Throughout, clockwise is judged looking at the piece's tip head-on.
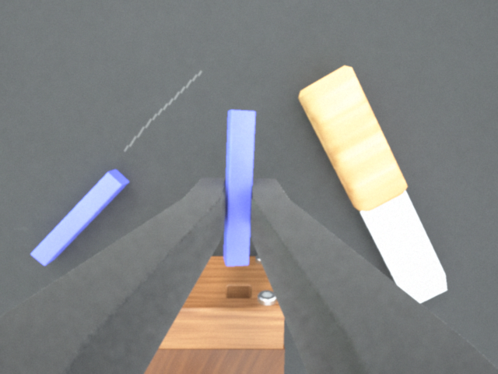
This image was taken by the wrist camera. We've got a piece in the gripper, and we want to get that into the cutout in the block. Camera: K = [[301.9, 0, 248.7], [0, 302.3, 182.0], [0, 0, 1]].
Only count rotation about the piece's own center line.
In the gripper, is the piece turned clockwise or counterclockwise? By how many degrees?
clockwise, 10.8°

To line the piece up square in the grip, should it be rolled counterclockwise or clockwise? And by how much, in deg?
counterclockwise, 10.8°
